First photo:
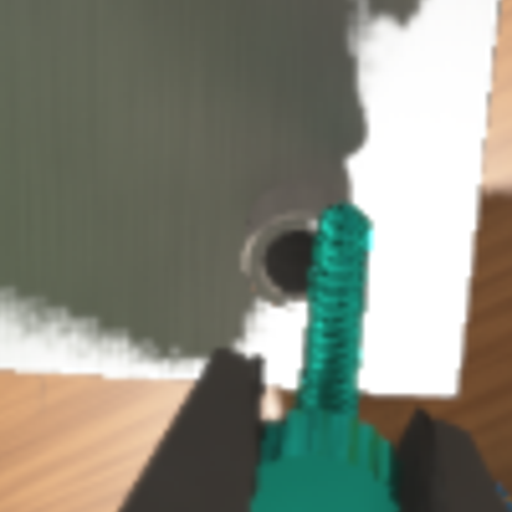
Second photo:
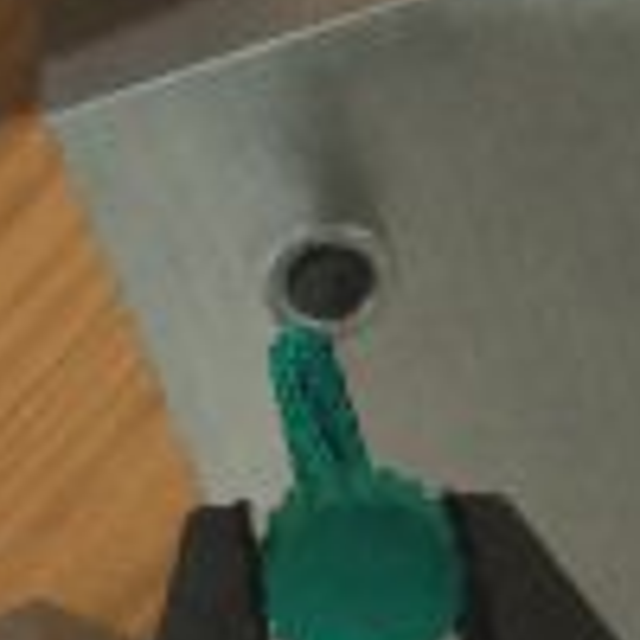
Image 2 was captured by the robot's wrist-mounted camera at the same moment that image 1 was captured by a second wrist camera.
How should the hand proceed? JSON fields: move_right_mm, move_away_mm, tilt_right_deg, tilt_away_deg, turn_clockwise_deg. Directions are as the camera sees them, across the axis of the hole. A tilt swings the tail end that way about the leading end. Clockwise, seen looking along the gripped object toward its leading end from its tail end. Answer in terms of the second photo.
{"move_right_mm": 3.0, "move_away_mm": -4.9, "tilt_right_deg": -2, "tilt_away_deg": 10, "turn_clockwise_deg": 0}

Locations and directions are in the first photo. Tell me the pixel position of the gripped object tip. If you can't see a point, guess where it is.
[346, 224]

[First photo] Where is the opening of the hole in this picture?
[300, 265]

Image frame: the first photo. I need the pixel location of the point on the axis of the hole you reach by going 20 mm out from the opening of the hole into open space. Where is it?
[294, 393]

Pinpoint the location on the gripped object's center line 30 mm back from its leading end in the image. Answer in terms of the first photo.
[318, 475]

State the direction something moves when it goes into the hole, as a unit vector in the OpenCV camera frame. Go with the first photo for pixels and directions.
[0.00, -0.51, 0.86]

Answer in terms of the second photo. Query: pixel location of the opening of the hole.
[329, 286]

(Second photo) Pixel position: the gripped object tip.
[301, 356]

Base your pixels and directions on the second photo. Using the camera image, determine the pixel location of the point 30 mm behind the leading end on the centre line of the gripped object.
[356, 559]

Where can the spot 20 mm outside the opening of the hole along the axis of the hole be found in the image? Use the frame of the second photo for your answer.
[367, 453]

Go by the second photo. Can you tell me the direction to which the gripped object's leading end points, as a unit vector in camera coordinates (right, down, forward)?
[-0.02, -0.27, 0.96]

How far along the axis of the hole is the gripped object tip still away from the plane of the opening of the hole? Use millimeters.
0.5 mm

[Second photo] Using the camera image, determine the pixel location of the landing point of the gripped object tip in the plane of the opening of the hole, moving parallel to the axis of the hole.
[300, 352]

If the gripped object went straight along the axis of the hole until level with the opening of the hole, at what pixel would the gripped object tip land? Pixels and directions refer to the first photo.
[346, 221]
